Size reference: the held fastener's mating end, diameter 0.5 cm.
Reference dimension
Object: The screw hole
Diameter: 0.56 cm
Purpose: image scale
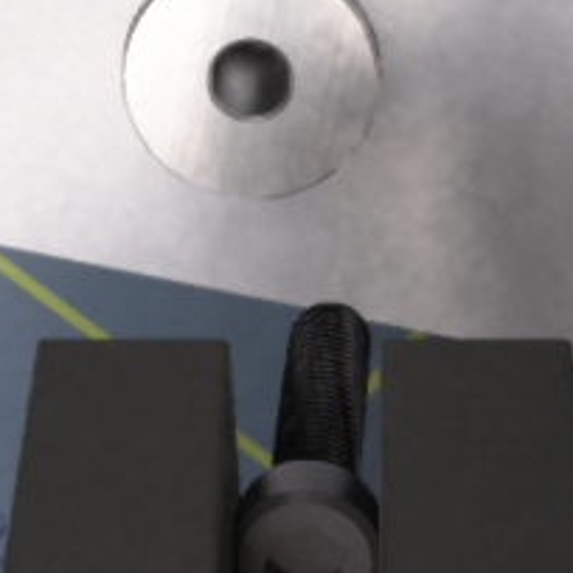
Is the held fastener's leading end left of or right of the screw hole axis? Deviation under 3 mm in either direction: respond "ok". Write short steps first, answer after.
Leading end at (330, 336), screw hole at (250, 80)
Gap along the axis ≈ 33.7 mm
Pushed straight in, it lands at (337, 145)
Its miss has a component of 92.4 px right
Scale that way ≈ 13.98 px/mm
Offset = 92.4 / 13.98 = 6.6 mm
So: right

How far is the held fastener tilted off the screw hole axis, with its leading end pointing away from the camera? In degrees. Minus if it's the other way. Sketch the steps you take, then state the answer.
Leading end at (330, 336)
20 mm back along its center line: (312, 497)
If it were straight, that would be at (324, 491)
The difference has a component of 7.0 px away from the camera
At about 16.9 px/mm, that's 7.0 / 16.9 = 0.4 mm
Its back end leans asin(0.4 / 20) = 1° that way, so its leading end points towards the camera
So: -1

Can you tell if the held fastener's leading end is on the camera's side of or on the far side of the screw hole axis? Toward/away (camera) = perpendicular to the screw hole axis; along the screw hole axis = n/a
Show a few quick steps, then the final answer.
Leading end at (330, 336), screw hole at (250, 80)
Gap along the axis ≈ 33.7 mm
Pushed straight in, it lands at (337, 145)
Its miss has a component of 56.9 px away from the camera
Scale that way ≈ 13.19 px/mm
Offset = 56.9 / 13.19 = 4.3 mm
So: far side

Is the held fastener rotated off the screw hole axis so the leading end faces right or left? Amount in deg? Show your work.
Leading end at (330, 336)
20 mm back along its center line: (312, 497)
If it were straight, that would be at (324, 491)
The difference has a component of 11.9 px left
At about 18.92 px/mm, that's 11.9 / 18.92 = 0.6 mm
Its back end leans asin(0.6 / 20) = 2° that way, so its leading end points right
So: 2° right

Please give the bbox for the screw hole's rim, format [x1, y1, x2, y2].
[211, 43, 289, 117]

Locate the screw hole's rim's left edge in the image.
(211, 77)

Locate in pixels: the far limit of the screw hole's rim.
(247, 117)

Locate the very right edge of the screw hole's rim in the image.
(289, 84)

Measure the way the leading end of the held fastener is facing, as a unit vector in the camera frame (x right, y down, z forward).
[0.03, -0.37, 0.93]

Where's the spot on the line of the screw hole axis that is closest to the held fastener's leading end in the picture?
(225, 261)
